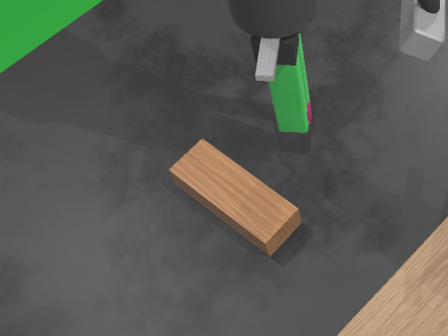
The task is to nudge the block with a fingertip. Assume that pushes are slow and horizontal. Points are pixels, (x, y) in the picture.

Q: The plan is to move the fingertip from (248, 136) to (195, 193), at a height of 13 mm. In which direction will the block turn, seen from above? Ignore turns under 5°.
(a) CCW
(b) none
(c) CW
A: a
